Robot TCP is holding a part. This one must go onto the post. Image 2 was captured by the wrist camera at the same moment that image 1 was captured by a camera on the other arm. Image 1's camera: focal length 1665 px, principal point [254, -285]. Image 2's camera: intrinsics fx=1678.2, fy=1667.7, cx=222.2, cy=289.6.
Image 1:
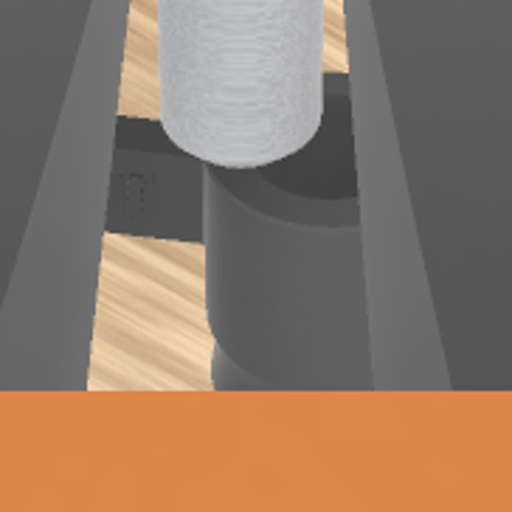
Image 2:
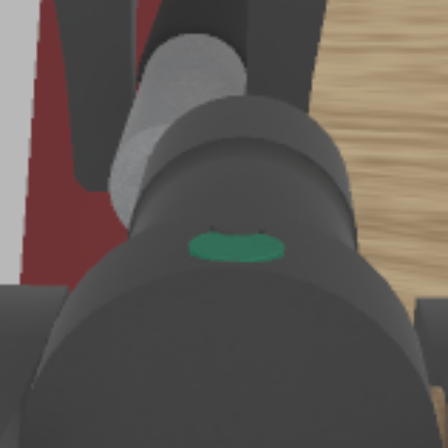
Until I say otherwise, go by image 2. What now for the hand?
Shift the part 0.72 cm left and 0.10 cm to the far side. Then slide it straight on.
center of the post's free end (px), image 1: [241, 130]
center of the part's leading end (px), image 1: [326, 144]
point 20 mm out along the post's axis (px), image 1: [241, 309]
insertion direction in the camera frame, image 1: [0.00, -0.91, -0.42]
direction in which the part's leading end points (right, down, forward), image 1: [0.00, -0.91, -0.41]
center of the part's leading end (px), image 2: [245, 196]
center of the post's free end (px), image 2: [173, 192]
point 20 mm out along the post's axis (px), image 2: [161, 254]
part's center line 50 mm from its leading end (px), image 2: [234, 384]
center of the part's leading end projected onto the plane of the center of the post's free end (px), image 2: [245, 192]
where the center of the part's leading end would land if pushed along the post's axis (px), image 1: [327, 132]
